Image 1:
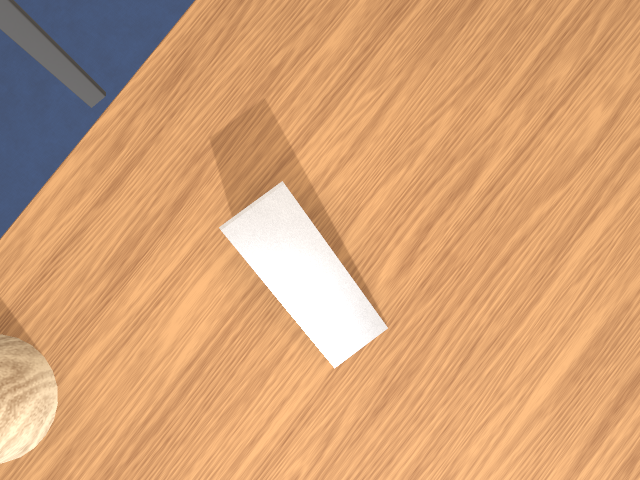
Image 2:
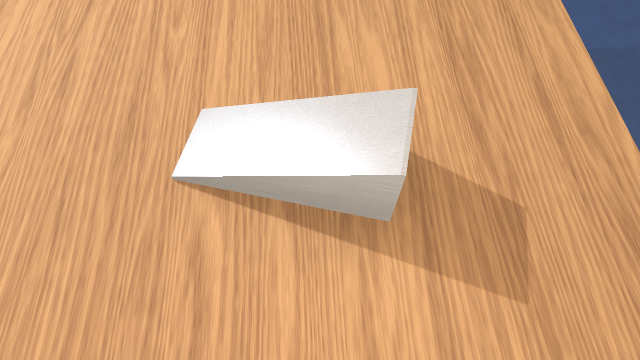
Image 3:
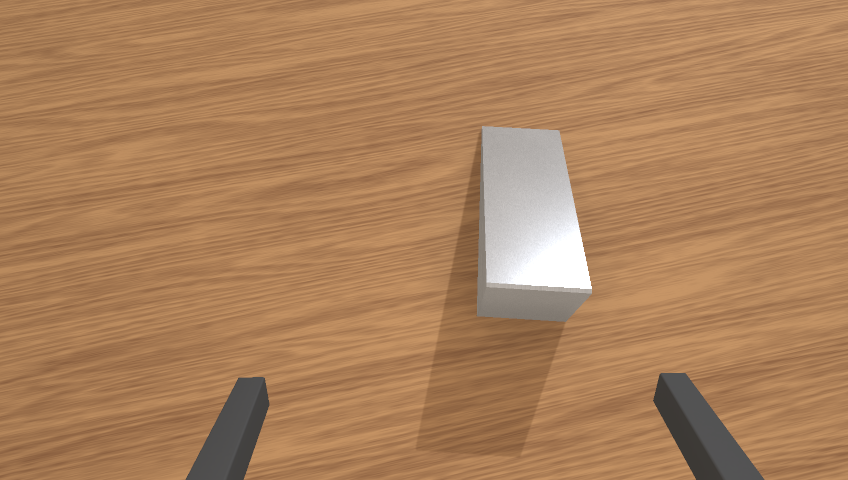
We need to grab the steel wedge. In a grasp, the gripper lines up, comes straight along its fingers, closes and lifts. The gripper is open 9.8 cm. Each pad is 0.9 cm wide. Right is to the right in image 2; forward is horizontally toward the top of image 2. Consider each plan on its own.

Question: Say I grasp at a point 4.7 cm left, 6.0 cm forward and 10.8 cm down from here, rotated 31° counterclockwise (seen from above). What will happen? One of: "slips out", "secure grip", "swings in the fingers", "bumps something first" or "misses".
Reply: slips out

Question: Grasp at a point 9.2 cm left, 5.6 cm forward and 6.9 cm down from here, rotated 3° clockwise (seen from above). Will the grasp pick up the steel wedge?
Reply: No
